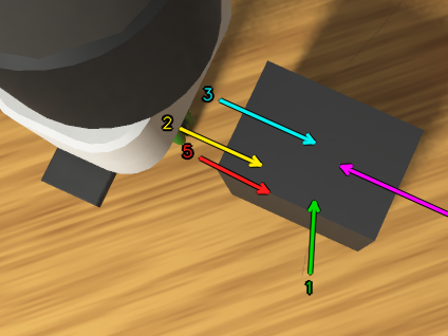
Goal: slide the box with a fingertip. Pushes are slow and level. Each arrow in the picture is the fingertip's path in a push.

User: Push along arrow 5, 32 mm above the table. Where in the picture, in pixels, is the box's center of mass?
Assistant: (317, 165)

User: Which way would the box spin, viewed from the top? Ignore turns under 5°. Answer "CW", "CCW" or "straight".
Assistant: CCW
